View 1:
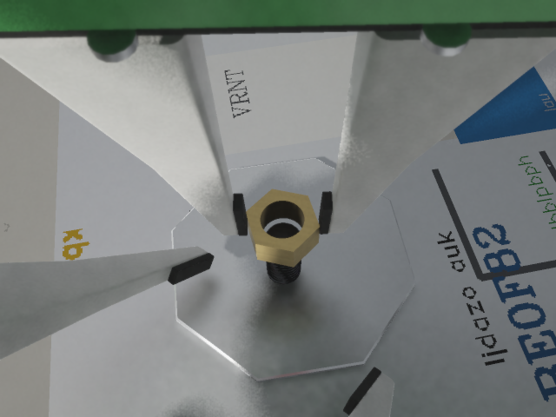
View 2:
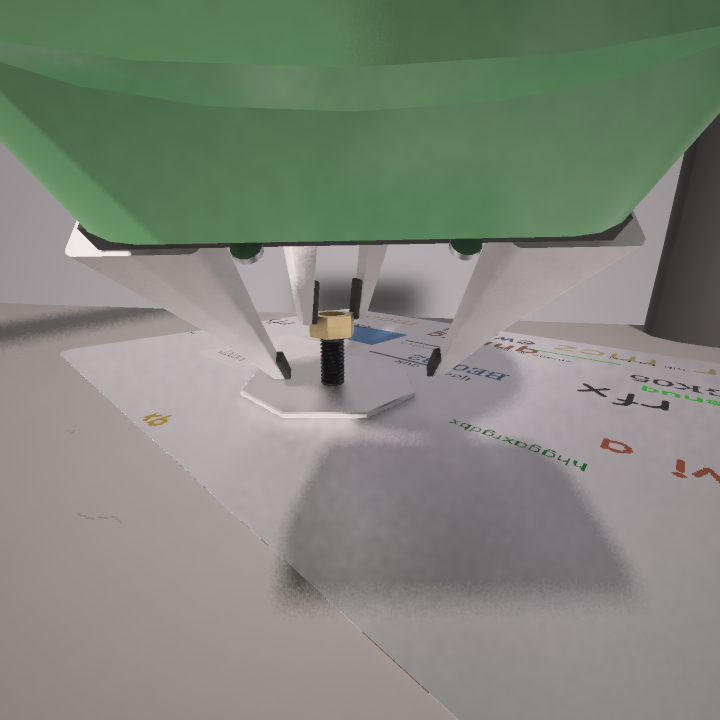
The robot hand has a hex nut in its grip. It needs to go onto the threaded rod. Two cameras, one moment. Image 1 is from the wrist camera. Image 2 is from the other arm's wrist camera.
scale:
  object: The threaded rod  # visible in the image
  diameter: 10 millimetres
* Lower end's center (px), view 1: (283,236)
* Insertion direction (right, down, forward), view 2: [-0.02, 0.96, 0.29]
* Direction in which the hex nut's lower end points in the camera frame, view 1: [0.02, 0.53, 0.85]
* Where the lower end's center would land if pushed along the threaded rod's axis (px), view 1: (283,238)
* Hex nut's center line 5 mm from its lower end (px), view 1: (282,226)
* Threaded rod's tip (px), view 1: (283,238)
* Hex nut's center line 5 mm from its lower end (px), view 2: (332,322)
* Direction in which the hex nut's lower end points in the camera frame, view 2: [0.00, 0.96, 0.29]
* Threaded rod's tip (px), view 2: (332,338)
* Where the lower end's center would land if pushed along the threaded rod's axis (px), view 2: (332,338)
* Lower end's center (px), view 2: (332,334)
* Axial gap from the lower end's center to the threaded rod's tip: 1.3 mm
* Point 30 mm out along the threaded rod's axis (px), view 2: (331,259)
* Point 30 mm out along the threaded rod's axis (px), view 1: (281,169)
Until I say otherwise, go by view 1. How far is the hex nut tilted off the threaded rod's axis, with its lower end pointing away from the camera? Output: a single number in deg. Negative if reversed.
0
